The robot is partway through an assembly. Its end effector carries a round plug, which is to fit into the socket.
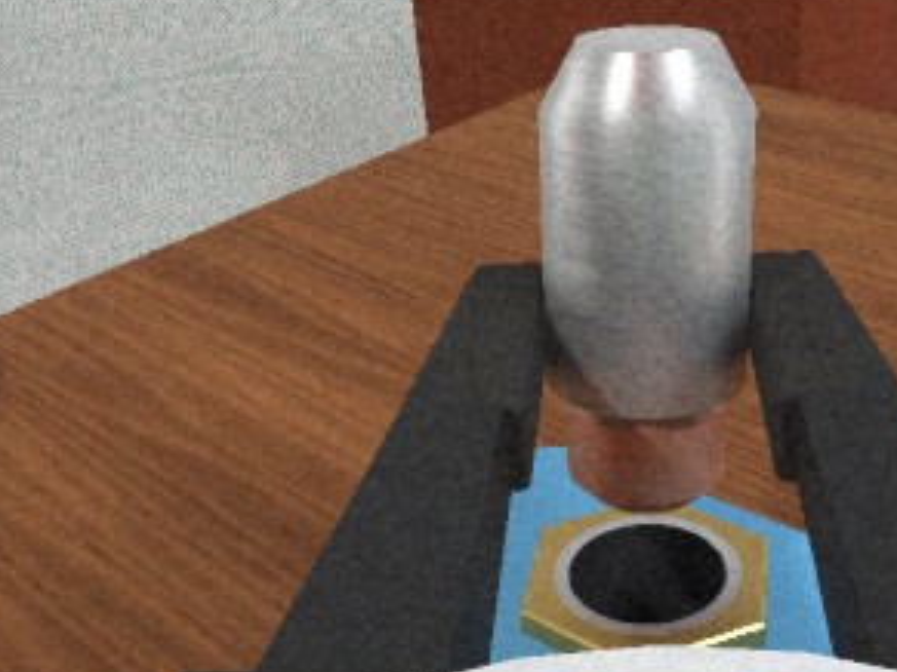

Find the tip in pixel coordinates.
(645, 486)

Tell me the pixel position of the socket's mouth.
(647, 572)

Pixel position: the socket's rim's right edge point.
(726, 569)

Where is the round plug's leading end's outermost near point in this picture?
(647, 513)

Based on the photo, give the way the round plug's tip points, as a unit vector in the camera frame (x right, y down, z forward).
[0.03, 0.92, 0.39]

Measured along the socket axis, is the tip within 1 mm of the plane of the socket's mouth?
No

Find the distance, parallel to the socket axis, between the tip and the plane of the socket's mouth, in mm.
9.2 mm

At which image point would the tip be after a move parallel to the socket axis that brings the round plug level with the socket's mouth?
(648, 550)

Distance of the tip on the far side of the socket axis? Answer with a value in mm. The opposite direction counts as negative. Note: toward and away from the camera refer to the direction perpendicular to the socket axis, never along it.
3.9

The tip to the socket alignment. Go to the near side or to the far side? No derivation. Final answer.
Near side

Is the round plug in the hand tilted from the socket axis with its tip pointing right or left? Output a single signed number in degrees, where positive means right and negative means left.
-2

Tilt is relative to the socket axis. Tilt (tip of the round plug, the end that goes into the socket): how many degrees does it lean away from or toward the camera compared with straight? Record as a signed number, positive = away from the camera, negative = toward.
-6°

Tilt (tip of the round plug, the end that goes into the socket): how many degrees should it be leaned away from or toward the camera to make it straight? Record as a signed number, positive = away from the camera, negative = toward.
6°
